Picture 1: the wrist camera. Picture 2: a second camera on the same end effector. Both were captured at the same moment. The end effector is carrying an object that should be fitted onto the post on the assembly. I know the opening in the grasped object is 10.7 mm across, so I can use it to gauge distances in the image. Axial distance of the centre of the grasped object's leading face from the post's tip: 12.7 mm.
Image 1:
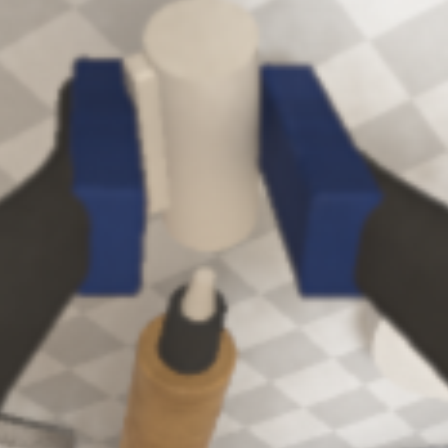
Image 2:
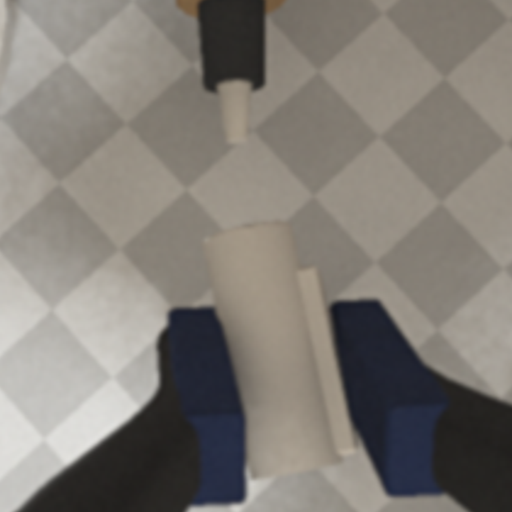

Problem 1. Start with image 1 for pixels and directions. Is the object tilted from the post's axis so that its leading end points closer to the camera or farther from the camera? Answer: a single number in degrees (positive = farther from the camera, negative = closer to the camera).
6

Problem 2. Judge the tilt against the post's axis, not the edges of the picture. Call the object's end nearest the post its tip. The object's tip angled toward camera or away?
away

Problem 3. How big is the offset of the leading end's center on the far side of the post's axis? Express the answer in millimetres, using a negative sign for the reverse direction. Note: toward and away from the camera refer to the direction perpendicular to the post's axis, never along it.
0.8

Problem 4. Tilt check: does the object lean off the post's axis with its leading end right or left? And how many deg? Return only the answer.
right, 8°

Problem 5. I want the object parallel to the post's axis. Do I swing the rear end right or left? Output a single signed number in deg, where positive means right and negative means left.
8

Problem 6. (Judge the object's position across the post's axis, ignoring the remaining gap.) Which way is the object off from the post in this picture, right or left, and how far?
Left, 1.2 mm

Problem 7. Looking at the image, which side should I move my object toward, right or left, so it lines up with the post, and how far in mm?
Right, 1.2 mm
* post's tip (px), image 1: (205, 275)
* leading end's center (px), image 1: (209, 212)
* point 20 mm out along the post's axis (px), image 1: (226, 182)
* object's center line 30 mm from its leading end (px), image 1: (202, 54)
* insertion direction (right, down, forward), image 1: [-0.03, 0.72, 0.69]
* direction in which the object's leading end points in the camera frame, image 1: [0.13, 0.67, 0.73]
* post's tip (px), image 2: (236, 141)
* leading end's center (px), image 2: (246, 233)
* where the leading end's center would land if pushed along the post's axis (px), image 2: (243, 142)
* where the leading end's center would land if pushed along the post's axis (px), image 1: (197, 269)

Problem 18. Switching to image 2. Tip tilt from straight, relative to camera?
3° away from the camera.

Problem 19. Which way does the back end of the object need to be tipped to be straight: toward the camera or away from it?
The back end needs to be tipped away from the camera.
